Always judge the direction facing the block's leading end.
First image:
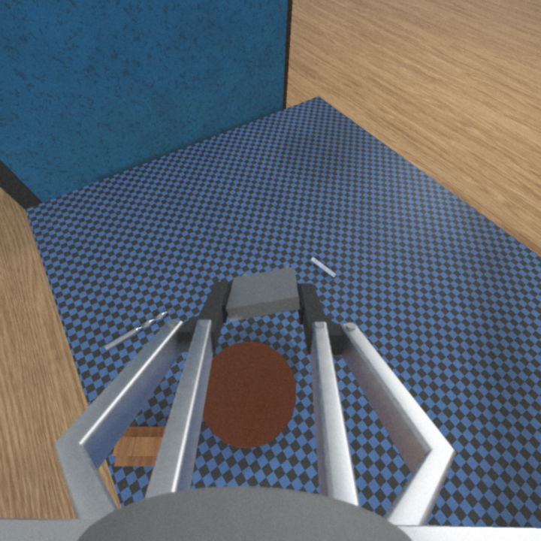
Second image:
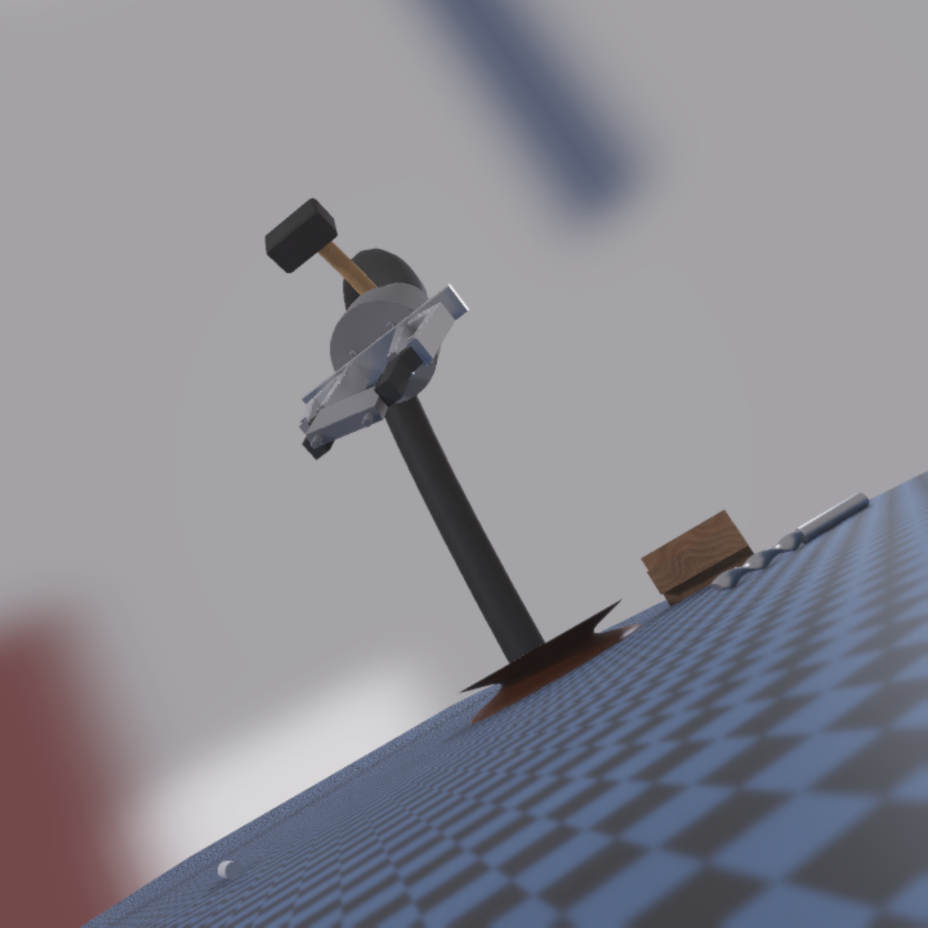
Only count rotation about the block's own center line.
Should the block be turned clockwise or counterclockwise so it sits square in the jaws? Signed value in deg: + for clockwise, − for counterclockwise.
-13
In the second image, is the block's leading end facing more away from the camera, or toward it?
Toward
